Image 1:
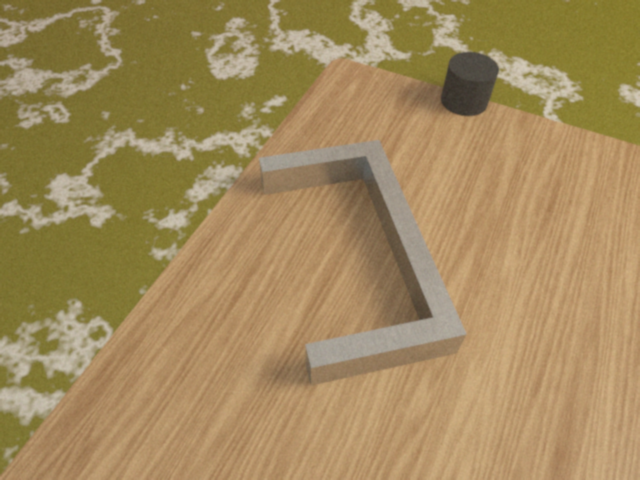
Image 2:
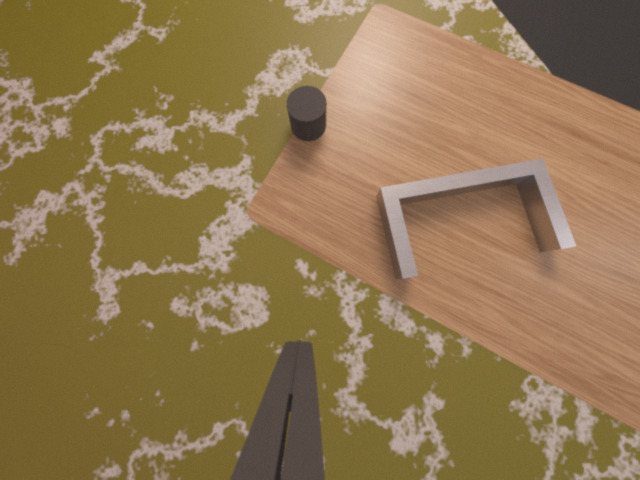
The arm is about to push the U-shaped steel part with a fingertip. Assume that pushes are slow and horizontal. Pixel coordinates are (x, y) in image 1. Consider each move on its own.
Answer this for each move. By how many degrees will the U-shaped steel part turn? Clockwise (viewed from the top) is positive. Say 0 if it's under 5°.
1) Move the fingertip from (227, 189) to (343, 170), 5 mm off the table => 24
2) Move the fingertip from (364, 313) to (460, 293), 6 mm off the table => -16
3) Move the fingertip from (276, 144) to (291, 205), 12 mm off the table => -12
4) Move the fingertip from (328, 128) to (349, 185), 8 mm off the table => 0
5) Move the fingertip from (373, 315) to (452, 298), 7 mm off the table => -12
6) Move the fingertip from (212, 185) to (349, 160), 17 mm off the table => 26
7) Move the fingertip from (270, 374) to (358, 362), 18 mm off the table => -11
